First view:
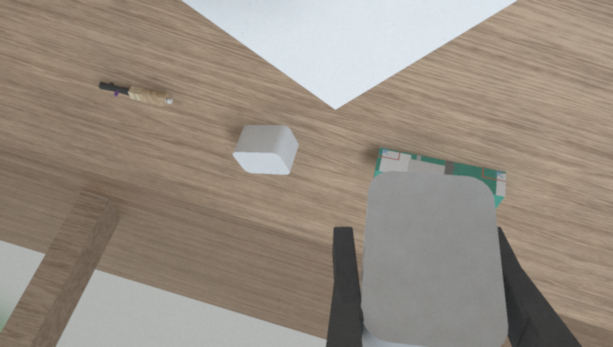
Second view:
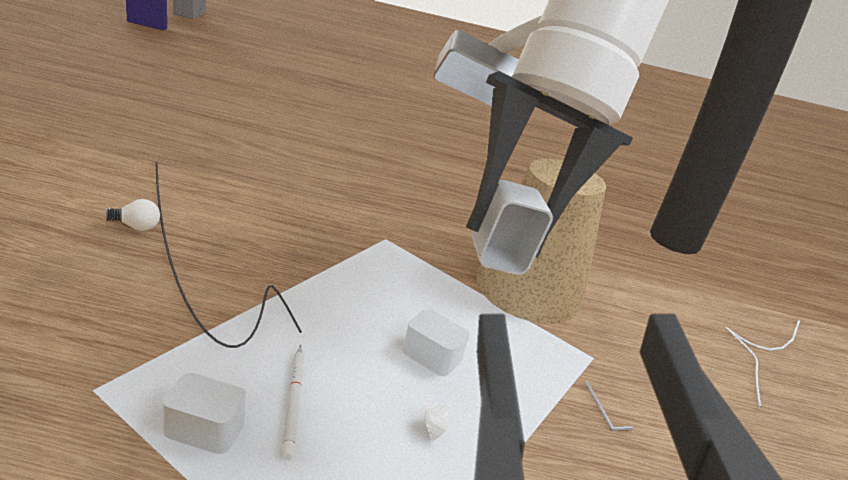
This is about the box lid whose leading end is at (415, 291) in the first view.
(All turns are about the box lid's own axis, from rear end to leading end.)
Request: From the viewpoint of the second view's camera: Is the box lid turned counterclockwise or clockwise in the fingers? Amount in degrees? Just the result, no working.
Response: Counterclockwise, 7 degrees
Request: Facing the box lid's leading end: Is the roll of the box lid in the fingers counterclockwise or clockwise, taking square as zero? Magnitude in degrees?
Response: Counterclockwise, 7 degrees
